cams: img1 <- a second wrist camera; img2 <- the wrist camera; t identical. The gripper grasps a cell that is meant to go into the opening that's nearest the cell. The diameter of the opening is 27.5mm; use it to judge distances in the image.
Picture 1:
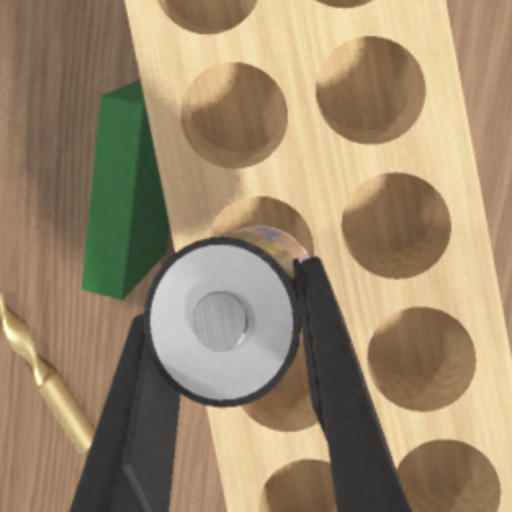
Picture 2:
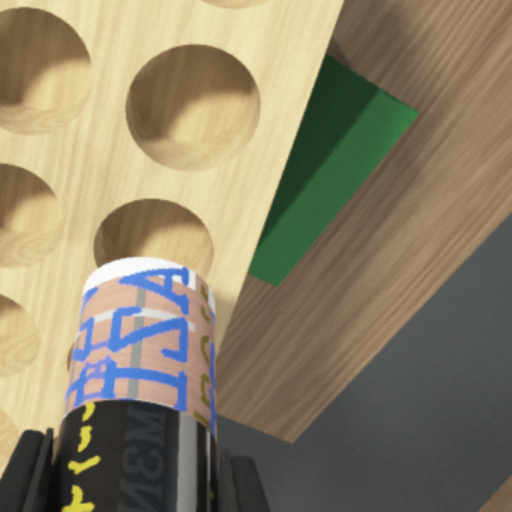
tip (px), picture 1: (260, 285)
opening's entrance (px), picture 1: (260, 248)
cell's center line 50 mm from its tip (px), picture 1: (220, 320)
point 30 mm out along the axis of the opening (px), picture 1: (255, 299)
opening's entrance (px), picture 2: (152, 252)
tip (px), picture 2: (147, 299)
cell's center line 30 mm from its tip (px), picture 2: (136, 444)
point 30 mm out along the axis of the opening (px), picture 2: (147, 334)
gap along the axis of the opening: 20.4 mm
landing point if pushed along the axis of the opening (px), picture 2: (151, 248)
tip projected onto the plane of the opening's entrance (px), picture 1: (262, 252)
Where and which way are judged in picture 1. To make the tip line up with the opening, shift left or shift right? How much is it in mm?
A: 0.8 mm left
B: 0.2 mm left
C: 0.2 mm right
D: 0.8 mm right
A
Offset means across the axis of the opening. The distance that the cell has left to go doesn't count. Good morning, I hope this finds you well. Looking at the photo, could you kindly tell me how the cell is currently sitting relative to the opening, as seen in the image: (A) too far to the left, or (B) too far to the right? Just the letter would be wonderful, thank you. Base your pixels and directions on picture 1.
B
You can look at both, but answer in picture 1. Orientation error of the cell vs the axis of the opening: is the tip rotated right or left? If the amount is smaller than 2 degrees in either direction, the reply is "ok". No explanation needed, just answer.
right
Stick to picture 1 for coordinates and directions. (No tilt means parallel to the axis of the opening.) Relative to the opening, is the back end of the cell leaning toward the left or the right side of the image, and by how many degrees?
Toward the left side, 6.9 degrees
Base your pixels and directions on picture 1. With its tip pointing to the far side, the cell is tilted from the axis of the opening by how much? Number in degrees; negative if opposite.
15.9
